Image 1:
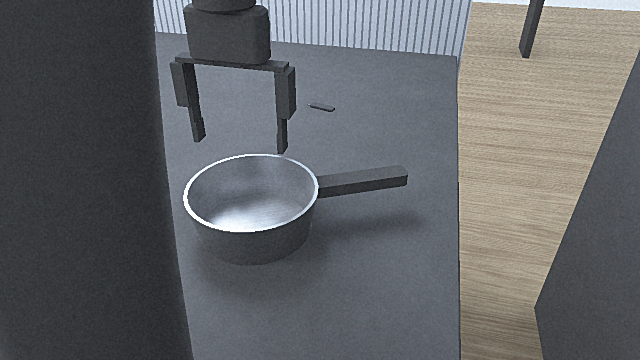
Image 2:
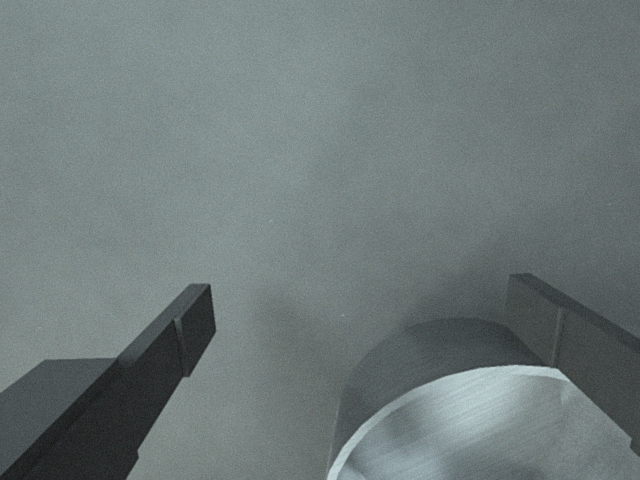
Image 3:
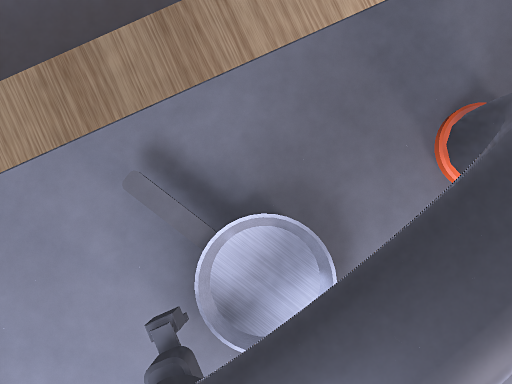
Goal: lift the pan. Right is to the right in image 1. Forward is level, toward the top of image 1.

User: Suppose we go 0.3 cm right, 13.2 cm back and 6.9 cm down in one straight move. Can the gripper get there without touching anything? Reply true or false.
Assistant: false
